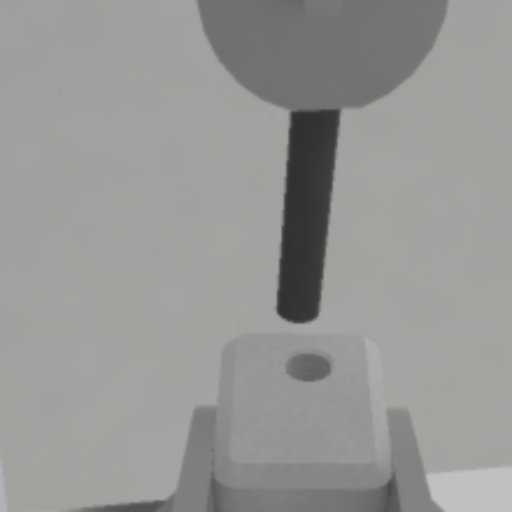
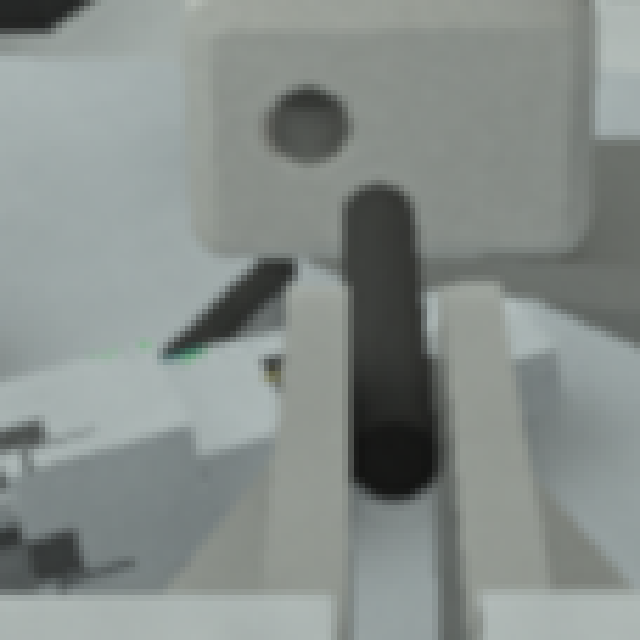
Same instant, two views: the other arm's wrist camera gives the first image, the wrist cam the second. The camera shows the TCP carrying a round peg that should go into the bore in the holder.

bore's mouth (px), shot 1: [308, 364]
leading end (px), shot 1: [297, 310]
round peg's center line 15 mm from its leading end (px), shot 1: [309, 181]
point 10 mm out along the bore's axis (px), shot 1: [310, 291]
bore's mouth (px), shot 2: [308, 129]
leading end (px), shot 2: [378, 217]
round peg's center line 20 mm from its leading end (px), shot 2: [388, 358]
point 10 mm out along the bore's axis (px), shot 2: [307, 195]
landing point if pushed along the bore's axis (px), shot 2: [376, 148]
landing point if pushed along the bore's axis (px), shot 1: [296, 388]
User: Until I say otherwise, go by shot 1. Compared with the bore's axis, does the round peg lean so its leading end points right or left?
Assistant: left
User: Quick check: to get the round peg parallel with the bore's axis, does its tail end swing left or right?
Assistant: left
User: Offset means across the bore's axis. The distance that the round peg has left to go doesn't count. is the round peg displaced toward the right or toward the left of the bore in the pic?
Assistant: toward the left
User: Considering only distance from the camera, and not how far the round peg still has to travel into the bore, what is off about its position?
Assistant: It is too close to the camera
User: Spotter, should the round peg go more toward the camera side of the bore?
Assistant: No
